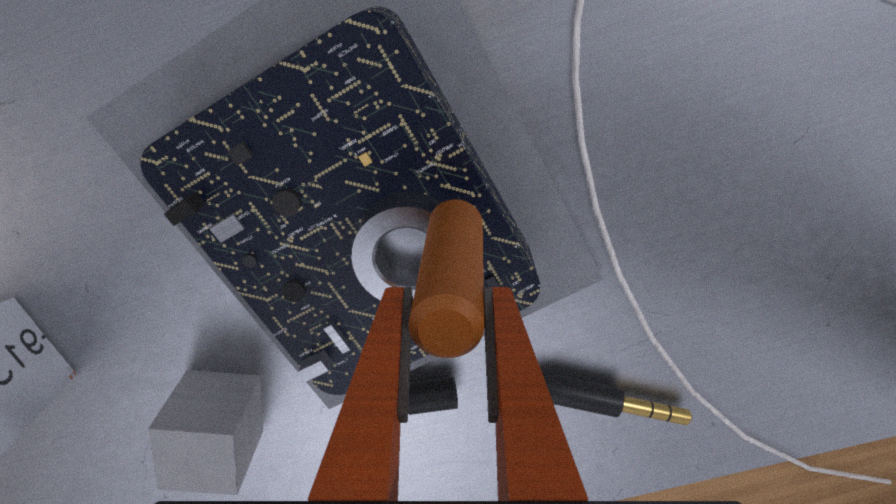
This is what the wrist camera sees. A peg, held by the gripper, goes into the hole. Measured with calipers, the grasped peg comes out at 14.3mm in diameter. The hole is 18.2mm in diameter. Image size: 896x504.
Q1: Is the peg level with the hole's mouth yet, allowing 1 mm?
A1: Yes
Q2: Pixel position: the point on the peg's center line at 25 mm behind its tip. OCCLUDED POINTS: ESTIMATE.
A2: x=452, y=263
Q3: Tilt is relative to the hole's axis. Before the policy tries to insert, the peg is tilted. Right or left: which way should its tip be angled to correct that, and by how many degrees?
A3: Left, 3 degrees
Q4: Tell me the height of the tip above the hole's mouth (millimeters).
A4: 0 mm
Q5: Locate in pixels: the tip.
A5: x=456, y=221
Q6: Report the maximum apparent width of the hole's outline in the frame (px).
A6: 65 px
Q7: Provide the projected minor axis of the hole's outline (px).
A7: 58 px
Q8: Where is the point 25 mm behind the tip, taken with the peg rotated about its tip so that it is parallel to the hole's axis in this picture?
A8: x=457, y=263
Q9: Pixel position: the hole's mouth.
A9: x=407, y=259
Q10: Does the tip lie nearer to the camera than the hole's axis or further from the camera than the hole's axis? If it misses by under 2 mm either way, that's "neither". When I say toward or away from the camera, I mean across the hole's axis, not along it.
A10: Nearer
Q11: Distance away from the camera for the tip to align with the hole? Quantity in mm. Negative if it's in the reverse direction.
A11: 12
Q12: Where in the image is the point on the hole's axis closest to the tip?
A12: x=407, y=259
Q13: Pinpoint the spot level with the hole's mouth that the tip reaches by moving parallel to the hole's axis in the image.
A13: x=455, y=221
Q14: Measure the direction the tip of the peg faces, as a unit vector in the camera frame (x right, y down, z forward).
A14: [0.05, -0.43, 0.90]
